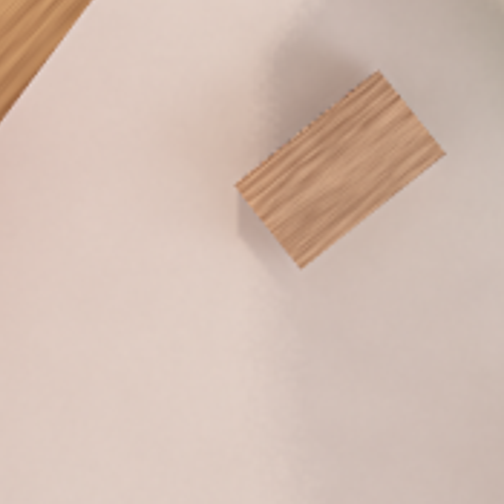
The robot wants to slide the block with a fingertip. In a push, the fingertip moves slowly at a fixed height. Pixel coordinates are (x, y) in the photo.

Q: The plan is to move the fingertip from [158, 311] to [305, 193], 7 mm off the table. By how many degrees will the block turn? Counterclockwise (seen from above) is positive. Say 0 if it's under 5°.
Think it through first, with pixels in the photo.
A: In the photo, it goes mostly right.
The center of mass is at [338, 168].
The push's line passes through the center of mass.
Pushing right, through the center of mass, slides it with almost no turn.
Answer: 0
